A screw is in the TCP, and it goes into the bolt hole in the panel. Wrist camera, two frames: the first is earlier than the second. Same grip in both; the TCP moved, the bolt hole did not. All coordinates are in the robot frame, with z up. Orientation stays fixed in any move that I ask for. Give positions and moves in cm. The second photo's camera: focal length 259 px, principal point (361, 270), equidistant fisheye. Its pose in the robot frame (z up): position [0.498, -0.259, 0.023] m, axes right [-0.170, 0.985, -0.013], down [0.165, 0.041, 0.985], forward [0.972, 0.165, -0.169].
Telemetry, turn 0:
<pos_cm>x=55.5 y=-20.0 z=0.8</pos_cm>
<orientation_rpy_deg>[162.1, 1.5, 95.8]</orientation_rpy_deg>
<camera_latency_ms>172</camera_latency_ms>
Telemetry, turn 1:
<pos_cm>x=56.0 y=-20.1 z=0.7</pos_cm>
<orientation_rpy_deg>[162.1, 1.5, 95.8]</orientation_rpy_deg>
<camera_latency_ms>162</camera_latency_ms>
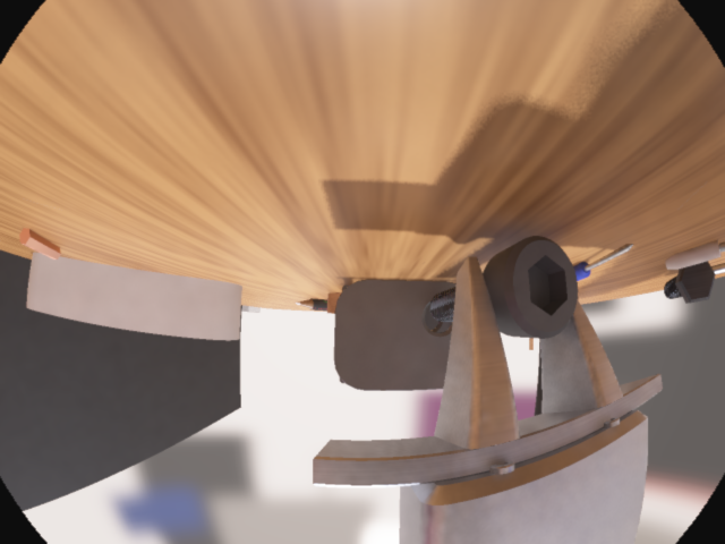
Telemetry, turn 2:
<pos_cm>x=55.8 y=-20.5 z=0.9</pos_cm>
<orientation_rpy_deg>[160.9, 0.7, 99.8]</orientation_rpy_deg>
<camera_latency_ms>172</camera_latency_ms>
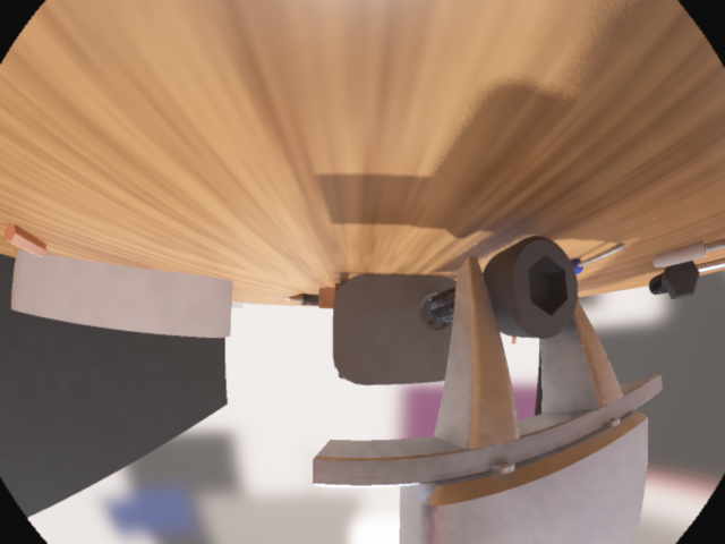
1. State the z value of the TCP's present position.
0.9
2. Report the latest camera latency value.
172 ms
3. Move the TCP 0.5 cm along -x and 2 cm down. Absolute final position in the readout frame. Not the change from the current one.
x=55.3 y=-20.5 z=-1.1
